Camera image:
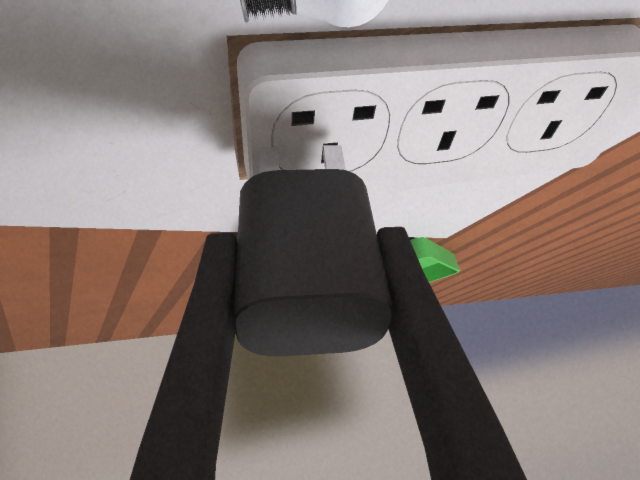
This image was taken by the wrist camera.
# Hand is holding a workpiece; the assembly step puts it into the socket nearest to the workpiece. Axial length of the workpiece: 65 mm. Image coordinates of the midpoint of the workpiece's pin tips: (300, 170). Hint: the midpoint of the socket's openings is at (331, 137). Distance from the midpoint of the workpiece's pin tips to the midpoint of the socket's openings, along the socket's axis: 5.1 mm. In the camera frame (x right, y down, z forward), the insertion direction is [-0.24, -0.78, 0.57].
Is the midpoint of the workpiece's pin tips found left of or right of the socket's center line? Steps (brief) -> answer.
Leading end at (300, 170), socket at (331, 137)
Gap along the axis ≈ 5.1 mm
Pushed straight in, it lands at (298, 161)
Its miss has a component of 39.2 px left
Scale that way ≈ 2.71 px/mm
Offset = 39.2 / 2.71 = 14.5 mm
Answer: left

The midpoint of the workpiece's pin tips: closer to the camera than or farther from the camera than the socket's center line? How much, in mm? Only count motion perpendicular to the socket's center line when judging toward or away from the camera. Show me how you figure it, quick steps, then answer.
Leading end at (300, 170), socket at (331, 137)
Gap along the axis ≈ 5.1 mm
Pushed straight in, it lands at (298, 161)
Its miss has a component of 11.2 px farther from the camera
Scale that way ≈ 2.0 px/mm
Offset = 11.2 / 2.0 = 5.6 mm
Answer: 5.6 mm farther

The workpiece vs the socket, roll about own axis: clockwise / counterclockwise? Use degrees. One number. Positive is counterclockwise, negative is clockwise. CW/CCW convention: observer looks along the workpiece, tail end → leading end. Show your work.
Across its leading end, its midline runs from (262, 171) to (338, 169)
Matched to the socket, that would run from (262, 170) to (338, 170)
So it's rolled about 2° counterclockwise
Answer: +2

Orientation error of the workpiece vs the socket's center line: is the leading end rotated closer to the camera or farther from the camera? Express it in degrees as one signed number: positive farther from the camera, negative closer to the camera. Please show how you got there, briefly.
If it were straight, the workpiece would be seen about 46° from end-on
It's seen about 41° from end-on
Its tail end leans 46 - 41 = 5° closer to the camera, so its leading end points farther from the camera
Answer: +5

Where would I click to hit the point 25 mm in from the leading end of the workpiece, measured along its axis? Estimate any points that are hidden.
(305, 220)

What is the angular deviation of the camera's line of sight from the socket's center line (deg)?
43

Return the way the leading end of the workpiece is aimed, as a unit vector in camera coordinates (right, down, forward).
[-0.08, -0.76, 0.64]
